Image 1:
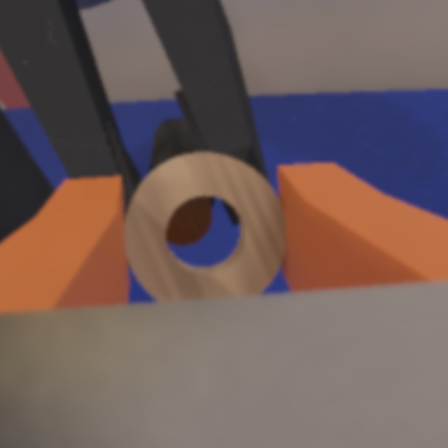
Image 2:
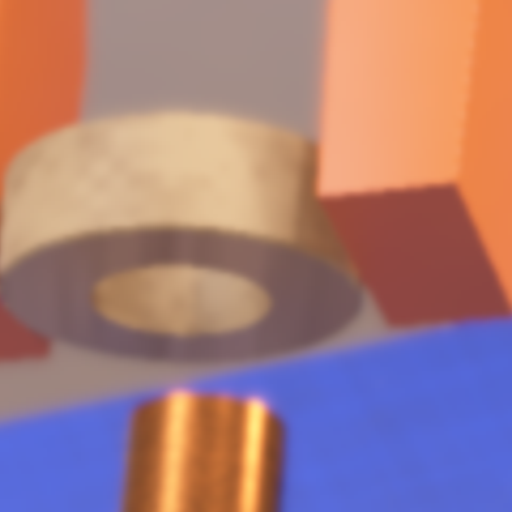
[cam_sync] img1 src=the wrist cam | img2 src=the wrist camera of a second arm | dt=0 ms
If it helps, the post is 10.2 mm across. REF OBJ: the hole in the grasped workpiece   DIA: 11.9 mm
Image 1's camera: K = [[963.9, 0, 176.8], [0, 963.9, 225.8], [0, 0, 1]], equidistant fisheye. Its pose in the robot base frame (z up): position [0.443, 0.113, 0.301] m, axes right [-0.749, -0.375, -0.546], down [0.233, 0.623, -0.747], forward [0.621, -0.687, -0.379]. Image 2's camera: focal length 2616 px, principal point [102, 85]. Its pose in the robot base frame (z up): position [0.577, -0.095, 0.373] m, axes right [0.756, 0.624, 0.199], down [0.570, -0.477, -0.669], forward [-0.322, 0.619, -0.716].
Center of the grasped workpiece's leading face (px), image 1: [202, 230]
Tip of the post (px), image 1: [182, 215]
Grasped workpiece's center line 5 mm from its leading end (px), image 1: [204, 233]
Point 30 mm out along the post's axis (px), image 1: [185, 254]
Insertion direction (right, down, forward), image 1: [-0.01, -0.18, 0.98]
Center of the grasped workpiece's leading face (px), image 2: [180, 301]
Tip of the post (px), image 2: [208, 425]
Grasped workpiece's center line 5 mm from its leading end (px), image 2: [182, 231]
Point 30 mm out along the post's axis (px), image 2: [243, 25]
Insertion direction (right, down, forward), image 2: [-0.10, 0.86, -0.51]
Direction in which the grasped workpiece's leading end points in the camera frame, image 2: [-0.05, 0.90, -0.44]
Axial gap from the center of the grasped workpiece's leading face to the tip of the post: 9 mm
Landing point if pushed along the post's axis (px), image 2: [167, 432]
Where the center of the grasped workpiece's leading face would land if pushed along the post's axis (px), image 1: [200, 219]

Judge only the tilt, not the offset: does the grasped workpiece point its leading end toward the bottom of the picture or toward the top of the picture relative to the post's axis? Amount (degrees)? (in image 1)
5.2 deg down

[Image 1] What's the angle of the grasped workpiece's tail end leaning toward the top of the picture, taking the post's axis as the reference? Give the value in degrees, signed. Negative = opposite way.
5.2

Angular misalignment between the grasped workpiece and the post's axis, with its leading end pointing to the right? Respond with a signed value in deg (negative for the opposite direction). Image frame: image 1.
-1.1

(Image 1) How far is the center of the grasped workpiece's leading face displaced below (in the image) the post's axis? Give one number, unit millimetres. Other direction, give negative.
1

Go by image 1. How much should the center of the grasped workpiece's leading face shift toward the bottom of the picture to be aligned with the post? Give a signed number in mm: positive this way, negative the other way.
-1

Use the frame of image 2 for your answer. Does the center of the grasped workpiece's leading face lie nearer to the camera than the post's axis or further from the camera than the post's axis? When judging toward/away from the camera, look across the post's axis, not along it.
Further

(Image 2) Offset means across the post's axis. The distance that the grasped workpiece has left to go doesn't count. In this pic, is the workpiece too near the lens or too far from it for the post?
Too far
